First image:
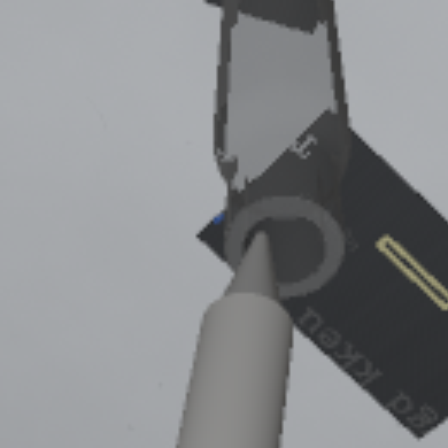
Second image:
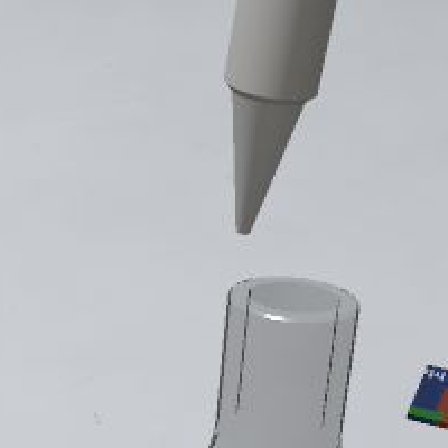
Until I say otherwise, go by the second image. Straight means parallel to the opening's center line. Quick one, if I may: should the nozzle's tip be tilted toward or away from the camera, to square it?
Toward
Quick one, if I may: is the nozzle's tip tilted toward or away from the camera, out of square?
Away
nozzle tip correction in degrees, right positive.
5
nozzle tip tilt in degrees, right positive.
-5
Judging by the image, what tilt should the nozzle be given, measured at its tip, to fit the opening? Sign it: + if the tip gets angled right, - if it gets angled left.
5°
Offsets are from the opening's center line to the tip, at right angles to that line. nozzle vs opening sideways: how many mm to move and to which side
8 mm, right
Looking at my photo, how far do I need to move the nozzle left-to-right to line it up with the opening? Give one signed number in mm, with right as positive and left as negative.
+8 mm
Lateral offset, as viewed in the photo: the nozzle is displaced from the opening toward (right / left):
Left
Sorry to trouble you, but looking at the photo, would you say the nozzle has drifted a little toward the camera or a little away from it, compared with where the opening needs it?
toward
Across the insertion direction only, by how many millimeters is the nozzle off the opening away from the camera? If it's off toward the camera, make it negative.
-5 mm
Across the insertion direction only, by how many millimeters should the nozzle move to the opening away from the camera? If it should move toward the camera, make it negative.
+5 mm
